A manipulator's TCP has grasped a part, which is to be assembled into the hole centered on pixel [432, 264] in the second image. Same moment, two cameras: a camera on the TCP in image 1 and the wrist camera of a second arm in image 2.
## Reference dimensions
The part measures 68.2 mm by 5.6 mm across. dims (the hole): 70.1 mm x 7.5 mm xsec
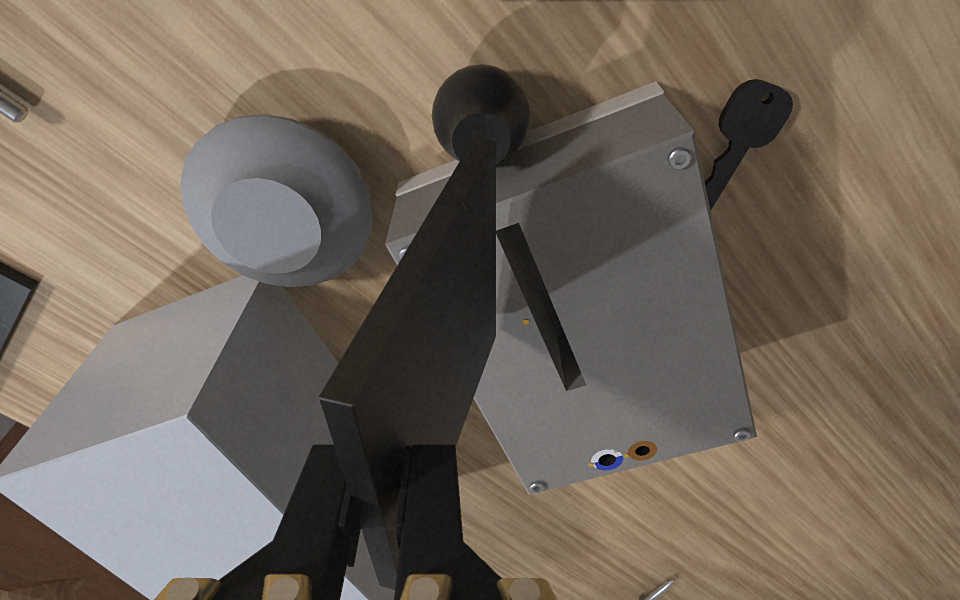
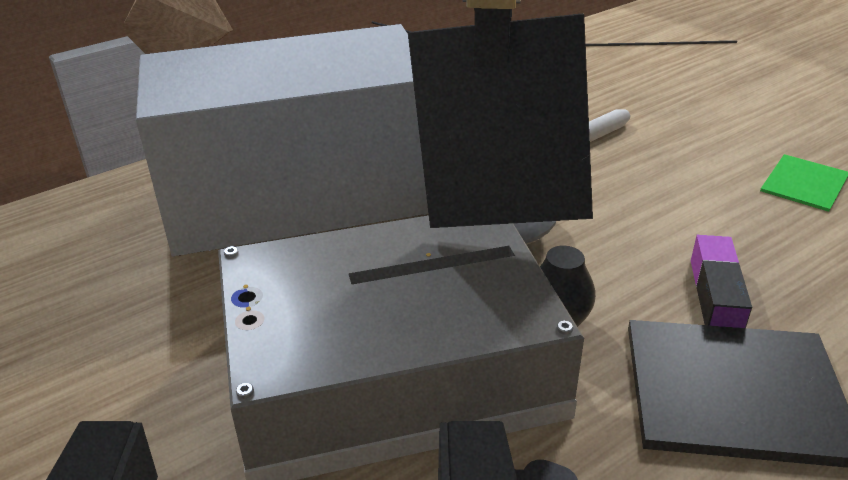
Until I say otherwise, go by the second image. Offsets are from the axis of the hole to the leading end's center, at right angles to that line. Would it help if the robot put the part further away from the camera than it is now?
No
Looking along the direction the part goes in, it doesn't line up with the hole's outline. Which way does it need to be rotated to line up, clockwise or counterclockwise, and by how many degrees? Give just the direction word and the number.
counterclockwise 22.2
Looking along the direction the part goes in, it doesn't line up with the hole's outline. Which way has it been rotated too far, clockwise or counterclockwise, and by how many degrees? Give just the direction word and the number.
clockwise 22.2
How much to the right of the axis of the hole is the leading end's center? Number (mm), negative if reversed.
+32.1
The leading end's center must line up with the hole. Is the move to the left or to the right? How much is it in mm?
32.1 mm left
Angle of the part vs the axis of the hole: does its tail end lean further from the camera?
Yes
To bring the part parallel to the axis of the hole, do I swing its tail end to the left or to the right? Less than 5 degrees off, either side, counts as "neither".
Right
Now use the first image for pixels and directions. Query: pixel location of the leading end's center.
(486, 250)
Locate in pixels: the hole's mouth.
(544, 315)
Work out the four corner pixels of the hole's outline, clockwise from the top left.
(494, 231), (518, 222), (586, 385), (566, 391)
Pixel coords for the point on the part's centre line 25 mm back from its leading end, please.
(459, 309)
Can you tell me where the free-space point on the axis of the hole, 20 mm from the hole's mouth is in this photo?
(550, 355)
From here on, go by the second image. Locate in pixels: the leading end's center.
(510, 221)
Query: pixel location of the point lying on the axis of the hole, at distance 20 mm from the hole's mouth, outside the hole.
(432, 225)
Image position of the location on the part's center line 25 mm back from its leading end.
(505, 164)
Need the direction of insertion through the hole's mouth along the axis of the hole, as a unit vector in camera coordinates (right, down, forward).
[0.02, 0.81, 0.59]
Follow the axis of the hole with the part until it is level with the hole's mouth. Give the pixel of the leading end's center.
(509, 241)
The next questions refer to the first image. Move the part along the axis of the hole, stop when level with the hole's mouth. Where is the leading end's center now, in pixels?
(486, 231)
